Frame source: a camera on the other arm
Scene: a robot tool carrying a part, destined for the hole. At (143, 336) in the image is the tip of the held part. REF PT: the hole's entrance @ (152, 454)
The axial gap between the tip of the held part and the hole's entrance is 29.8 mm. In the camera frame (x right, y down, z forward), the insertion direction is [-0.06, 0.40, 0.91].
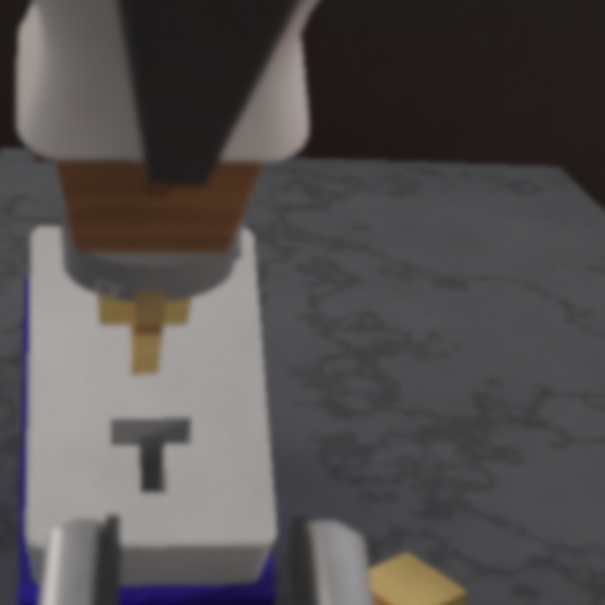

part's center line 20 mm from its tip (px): (148, 274)
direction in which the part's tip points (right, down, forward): [-0.06, 0.36, 0.93]
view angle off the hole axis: 25°
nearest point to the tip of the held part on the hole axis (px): (160, 381)
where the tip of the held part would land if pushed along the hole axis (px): (137, 414)

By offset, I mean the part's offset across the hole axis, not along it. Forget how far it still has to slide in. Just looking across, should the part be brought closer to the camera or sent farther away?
closer

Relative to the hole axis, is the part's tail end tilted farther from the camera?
no
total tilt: 2°
